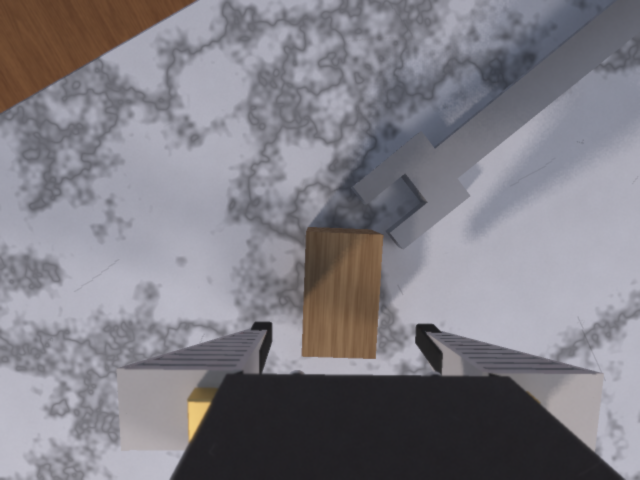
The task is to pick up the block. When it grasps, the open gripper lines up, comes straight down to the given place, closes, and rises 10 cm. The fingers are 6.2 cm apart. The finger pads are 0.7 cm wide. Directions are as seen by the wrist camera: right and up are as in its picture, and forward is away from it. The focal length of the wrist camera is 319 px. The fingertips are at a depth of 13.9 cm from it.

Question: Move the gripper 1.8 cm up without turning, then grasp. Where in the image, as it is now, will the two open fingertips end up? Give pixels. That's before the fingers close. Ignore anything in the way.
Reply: (273, 291) and (415, 293)

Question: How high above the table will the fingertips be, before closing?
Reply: 3.4 cm

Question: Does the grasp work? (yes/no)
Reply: no
